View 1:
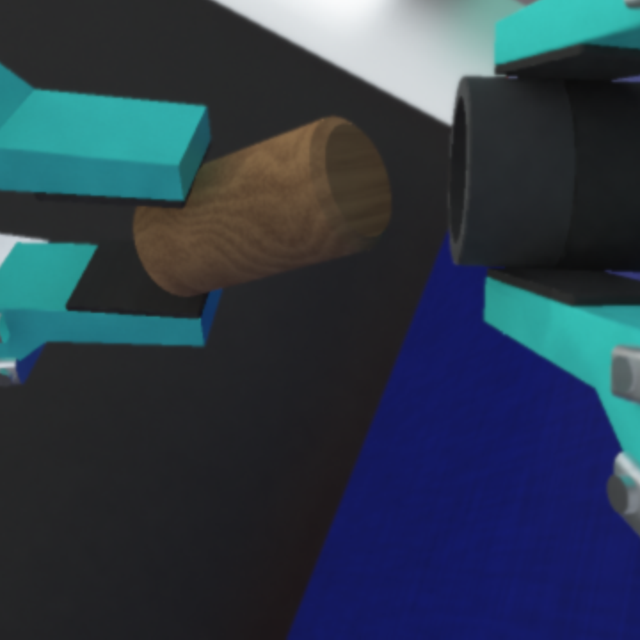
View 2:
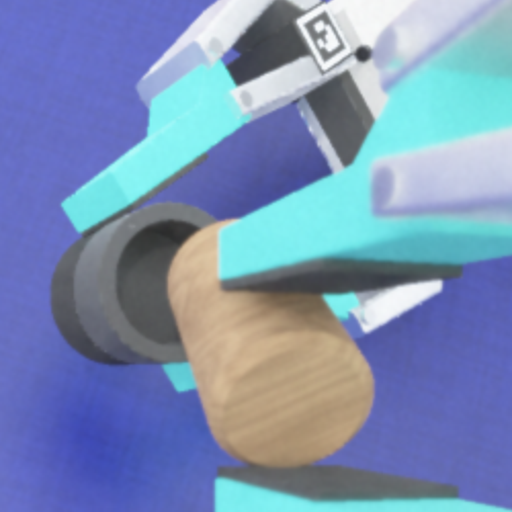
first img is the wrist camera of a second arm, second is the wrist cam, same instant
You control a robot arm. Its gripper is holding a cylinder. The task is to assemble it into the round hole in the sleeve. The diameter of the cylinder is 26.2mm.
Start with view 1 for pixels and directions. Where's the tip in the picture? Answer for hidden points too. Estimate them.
(360, 179)

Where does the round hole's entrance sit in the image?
(457, 169)

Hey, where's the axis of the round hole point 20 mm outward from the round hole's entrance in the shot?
(353, 165)

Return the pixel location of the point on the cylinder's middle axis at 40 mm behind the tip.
(206, 229)

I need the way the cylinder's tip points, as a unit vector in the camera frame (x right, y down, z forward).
[0.83, -0.28, -0.49]

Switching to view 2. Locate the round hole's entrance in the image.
(174, 282)

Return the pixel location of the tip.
(230, 276)

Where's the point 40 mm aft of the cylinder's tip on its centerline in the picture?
(278, 378)

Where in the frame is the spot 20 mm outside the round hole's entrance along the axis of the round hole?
(216, 272)

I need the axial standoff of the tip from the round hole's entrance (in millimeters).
18.6 mm

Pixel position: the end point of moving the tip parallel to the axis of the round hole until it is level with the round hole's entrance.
(190, 285)

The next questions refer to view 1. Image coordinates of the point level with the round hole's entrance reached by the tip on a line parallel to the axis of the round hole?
(458, 183)

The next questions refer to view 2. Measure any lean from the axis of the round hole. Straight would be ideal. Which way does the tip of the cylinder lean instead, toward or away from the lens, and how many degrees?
Away from the lens, 22°

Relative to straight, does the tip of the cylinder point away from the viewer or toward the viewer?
away

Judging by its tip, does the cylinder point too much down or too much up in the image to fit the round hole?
up

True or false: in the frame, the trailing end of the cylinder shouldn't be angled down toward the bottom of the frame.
True

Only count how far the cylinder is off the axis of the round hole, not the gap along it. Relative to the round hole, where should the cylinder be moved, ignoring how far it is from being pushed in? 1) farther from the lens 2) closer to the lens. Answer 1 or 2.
2

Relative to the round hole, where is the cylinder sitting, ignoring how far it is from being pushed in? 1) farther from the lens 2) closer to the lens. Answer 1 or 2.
1

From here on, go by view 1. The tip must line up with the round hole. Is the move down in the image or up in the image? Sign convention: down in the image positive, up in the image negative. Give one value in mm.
-2.5

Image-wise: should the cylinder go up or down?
Up
